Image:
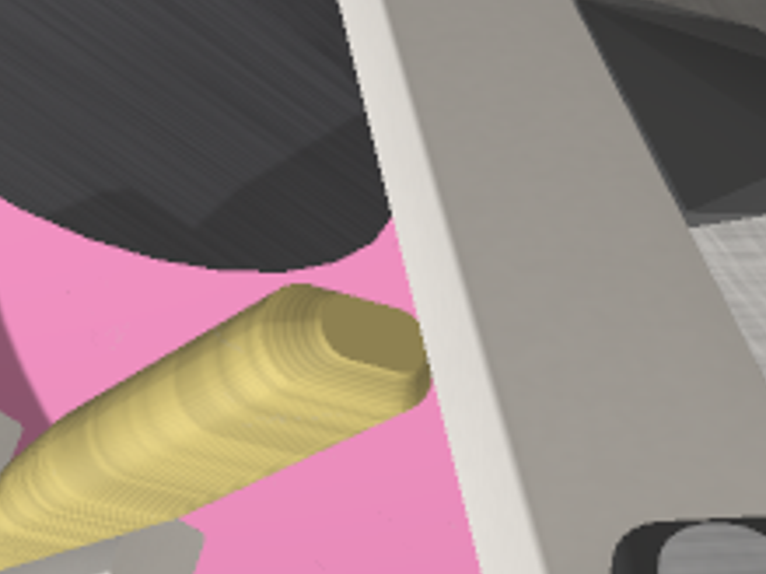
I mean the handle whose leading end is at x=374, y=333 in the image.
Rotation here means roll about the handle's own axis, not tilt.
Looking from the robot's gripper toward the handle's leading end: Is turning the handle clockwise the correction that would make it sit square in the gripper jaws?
No
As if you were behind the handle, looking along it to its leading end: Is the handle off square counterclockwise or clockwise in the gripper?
Clockwise
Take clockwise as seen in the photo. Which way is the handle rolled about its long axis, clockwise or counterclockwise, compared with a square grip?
Counterclockwise
